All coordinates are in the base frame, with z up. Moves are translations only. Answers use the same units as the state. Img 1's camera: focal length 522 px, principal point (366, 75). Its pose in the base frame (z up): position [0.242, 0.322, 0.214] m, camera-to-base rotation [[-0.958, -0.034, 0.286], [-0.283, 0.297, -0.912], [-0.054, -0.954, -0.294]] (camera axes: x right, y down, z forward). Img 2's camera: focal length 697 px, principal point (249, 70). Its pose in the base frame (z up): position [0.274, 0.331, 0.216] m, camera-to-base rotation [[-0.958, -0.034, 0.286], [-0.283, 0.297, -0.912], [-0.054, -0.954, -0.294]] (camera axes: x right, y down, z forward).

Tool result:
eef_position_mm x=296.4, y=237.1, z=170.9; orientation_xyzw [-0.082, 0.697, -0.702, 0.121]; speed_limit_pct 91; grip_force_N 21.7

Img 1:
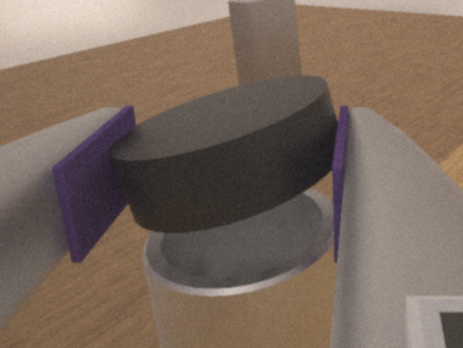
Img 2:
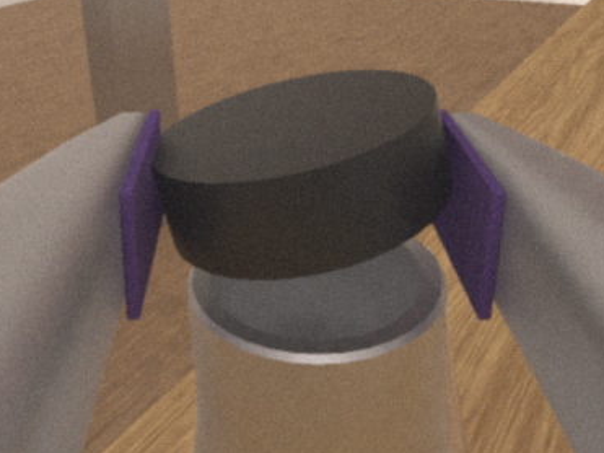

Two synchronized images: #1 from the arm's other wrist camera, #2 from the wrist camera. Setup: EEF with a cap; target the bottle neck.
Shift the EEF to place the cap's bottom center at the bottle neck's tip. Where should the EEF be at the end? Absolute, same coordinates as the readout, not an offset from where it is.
x=295.0, y=241.3, z=162.3
